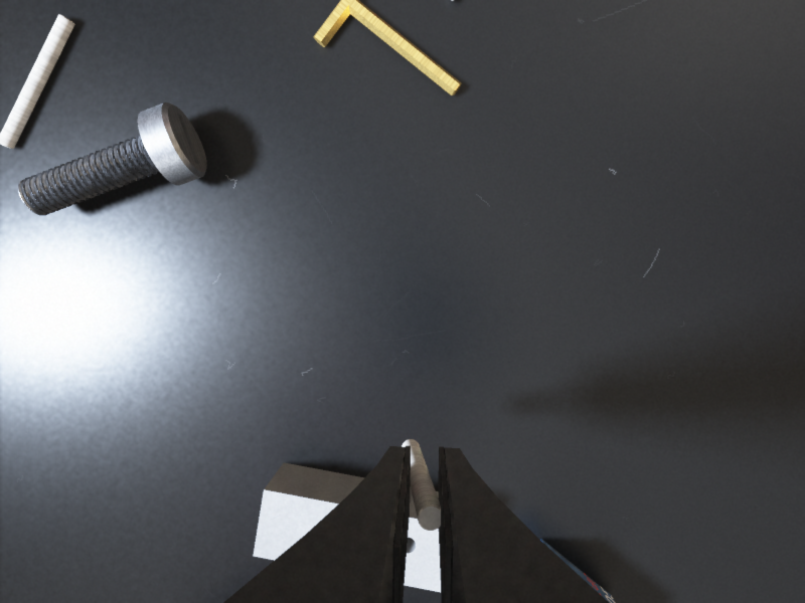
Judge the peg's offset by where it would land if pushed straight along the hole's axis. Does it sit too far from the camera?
No.

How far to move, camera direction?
34.1 mm away from the camera.

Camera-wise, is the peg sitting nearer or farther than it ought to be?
nearer

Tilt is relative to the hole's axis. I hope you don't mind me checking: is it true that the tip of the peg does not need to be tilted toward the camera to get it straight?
No

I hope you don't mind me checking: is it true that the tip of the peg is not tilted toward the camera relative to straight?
Yes

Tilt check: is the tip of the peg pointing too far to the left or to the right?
left

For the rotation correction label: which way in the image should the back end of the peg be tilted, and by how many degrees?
Left, 6°

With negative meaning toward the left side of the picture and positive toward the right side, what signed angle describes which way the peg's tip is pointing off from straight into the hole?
-6°
